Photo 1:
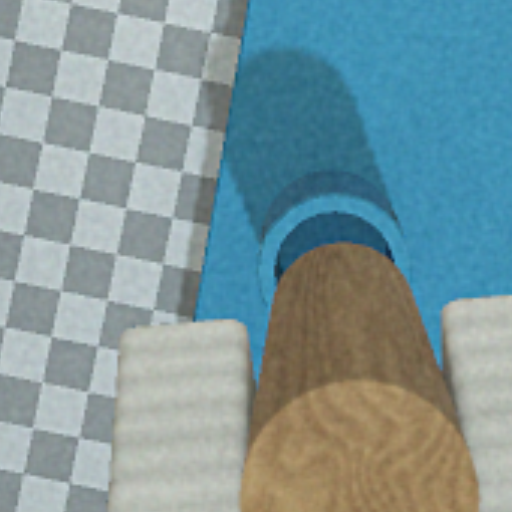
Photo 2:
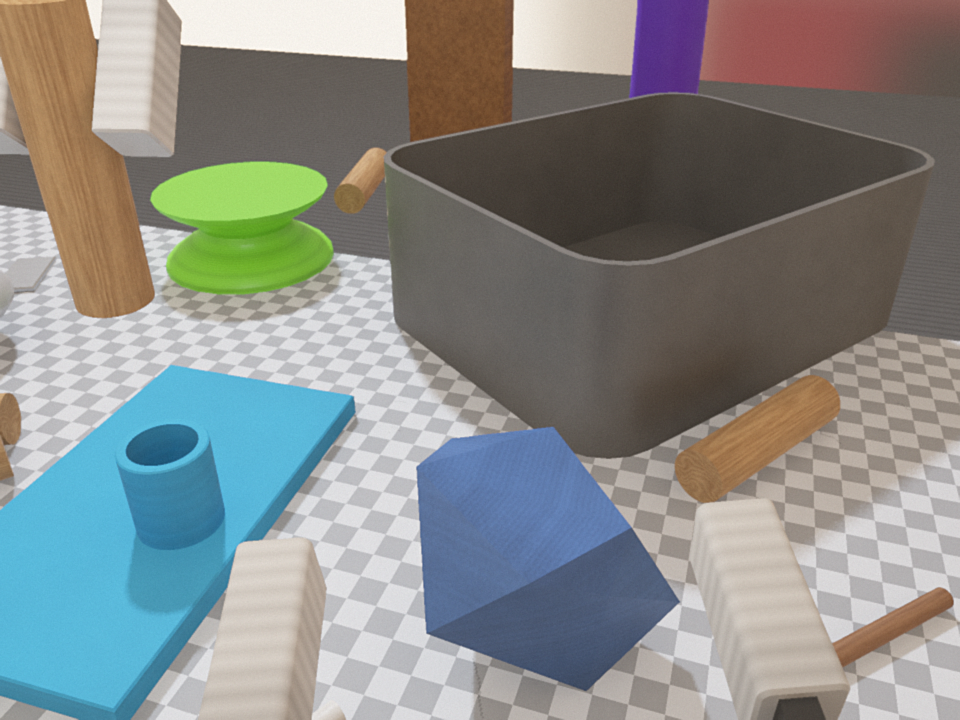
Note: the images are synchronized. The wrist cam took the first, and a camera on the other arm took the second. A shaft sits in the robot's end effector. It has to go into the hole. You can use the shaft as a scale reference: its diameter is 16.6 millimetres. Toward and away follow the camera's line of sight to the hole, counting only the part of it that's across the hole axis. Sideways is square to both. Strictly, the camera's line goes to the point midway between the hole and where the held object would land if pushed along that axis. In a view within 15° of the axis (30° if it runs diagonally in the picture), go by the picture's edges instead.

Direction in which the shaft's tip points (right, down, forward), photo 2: [-0.01, 0.84, 0.55]
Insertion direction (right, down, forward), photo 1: [0.00, -0.03, 1.00]
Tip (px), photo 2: (115, 299)
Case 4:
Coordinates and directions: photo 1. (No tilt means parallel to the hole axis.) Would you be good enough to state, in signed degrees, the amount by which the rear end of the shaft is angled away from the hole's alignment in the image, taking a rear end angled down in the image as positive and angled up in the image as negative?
-2°
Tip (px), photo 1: (343, 315)
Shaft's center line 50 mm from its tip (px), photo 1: (354, 447)
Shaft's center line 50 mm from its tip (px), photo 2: (53, 65)
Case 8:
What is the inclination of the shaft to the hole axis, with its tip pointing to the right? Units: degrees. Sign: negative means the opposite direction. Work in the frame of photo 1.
1
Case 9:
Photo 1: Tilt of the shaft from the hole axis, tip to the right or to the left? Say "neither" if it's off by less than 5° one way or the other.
neither
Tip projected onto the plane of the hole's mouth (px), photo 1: (334, 243)
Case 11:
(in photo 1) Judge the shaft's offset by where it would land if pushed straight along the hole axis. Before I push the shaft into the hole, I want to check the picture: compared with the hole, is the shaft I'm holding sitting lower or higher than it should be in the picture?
higher
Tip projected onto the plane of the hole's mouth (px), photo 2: (155, 454)
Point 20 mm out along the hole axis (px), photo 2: (145, 377)
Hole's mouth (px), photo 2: (162, 444)
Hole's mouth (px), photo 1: (334, 271)
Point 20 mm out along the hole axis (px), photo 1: (338, 303)
